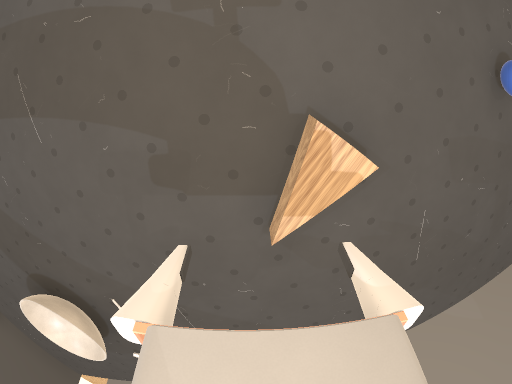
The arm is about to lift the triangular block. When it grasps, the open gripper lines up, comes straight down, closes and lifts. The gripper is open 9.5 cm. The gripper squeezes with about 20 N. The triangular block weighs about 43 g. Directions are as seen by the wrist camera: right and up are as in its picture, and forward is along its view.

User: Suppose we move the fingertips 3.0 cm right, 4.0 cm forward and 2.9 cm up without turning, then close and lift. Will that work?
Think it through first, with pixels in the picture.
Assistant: Open fingertips: (242, 200) and (357, 199)
Their height above the table: 1.0 cm
Way in: clear.
The fingers overlap it by 1.4 cm from their tips.
Width at the pads: 3.3 cm
Once gripped, the pads press on it about 15° from head-on.
Weight: about 43 g
Center of mass: (318, 175), 2.3 cm horizontally from the middle of where it's gripped
The pads can hold that.
Answer: Yes.

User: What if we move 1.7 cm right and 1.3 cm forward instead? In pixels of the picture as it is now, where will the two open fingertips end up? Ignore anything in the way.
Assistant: (220, 245) and (354, 240)

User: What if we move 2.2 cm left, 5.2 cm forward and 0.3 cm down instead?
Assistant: (182, 237) and (293, 236)

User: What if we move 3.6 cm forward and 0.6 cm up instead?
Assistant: (203, 230) and (324, 229)
